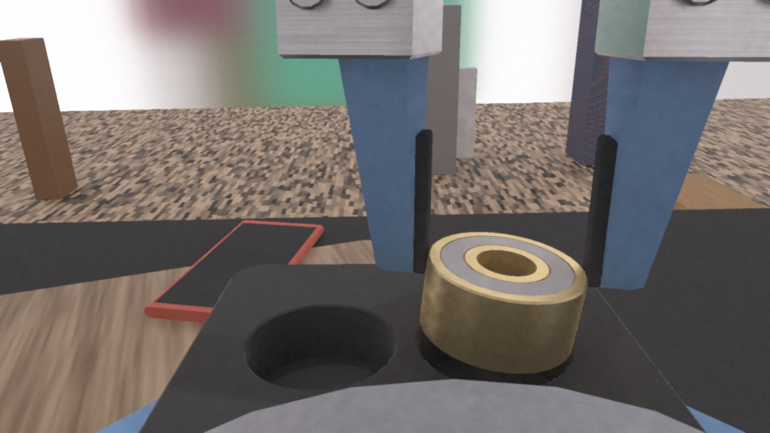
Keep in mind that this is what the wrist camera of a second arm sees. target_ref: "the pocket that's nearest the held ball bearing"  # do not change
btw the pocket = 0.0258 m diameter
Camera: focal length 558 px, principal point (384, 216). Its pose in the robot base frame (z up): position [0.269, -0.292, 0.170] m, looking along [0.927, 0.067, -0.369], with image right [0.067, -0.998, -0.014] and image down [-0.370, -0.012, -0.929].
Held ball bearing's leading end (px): (494, 326)
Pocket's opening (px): (492, 340)
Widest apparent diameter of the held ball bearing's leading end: 156 px
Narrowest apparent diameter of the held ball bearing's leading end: 78 px
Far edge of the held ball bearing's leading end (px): (496, 292)
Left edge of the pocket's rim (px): (418, 332)
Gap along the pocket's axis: 0.4 cm
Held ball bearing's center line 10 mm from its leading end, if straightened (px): (498, 271)
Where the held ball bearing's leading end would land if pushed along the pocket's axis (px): (493, 349)

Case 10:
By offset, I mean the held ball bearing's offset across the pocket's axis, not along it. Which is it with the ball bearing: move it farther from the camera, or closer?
Move it farther from the camera, 3 mm.

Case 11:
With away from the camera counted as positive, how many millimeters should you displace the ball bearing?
3 mm

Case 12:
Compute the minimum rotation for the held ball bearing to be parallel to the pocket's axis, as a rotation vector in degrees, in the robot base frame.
[-5, 1, 0]

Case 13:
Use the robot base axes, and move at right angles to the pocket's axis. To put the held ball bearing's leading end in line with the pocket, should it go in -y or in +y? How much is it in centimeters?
0.0 cm

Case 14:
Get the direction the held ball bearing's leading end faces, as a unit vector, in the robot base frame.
[-0.02, 0.10, -0.99]

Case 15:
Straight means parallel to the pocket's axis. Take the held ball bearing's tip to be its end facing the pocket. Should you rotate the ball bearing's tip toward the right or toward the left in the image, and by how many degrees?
Toward the right, 6°

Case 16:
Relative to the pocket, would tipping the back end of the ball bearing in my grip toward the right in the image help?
No

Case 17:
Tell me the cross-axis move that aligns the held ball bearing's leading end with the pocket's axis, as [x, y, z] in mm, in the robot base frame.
[2.6, -0.2, -0.1]
